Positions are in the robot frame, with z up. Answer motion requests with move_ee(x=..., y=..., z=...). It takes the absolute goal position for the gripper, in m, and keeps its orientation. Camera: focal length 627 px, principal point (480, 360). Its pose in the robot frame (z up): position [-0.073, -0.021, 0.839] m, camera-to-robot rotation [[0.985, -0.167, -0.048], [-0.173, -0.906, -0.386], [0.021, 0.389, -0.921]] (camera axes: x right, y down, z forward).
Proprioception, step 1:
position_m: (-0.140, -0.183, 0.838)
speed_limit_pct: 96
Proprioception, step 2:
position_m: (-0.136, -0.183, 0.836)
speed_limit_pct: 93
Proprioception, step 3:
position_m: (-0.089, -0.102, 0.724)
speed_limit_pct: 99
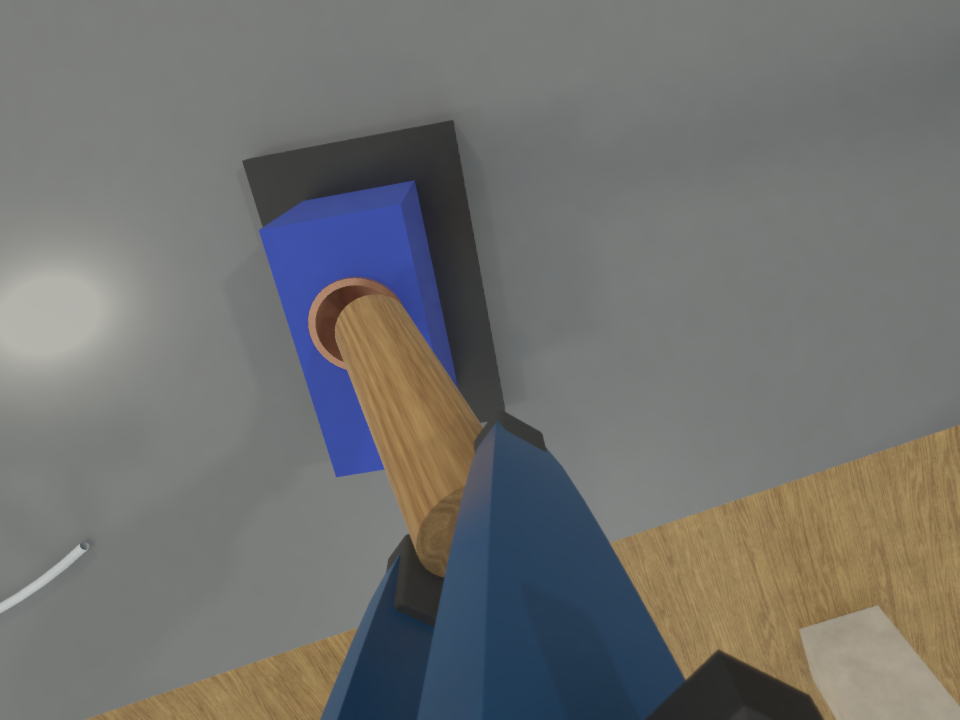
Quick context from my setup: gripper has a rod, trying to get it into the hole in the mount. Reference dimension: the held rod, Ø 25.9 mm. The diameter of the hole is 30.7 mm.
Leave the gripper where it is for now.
move_ee(x=-0.089, y=-0.102, z=0.724)

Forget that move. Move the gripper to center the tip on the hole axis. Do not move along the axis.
move_ee(x=-0.097, y=-0.104, z=0.724)

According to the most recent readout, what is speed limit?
99%
